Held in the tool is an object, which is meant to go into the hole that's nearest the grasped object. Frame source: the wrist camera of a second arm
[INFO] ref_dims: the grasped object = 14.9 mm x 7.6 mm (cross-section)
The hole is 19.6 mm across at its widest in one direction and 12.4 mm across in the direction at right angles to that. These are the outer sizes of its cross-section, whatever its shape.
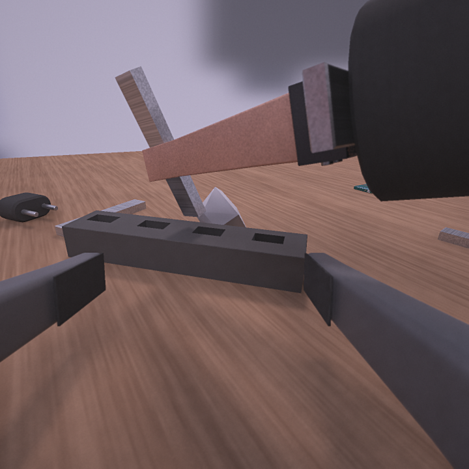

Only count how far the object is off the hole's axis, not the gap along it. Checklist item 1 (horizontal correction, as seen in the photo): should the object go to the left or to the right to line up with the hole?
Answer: Right

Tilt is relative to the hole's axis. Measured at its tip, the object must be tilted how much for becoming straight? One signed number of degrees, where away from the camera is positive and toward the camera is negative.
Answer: -7°

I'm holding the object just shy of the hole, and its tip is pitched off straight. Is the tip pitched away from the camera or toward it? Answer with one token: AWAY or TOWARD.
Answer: AWAY

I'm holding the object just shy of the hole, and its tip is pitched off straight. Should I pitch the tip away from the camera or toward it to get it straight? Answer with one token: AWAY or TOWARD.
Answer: TOWARD

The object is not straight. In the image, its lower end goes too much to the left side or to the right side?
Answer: right

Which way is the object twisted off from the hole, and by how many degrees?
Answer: Clockwise, 24°

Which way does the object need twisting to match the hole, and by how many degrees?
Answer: Counterclockwise, 24°

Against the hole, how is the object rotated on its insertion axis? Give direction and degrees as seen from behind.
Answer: Clockwise 24°

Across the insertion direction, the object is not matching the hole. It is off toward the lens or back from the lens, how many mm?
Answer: Back from the lens, 6.5 mm.
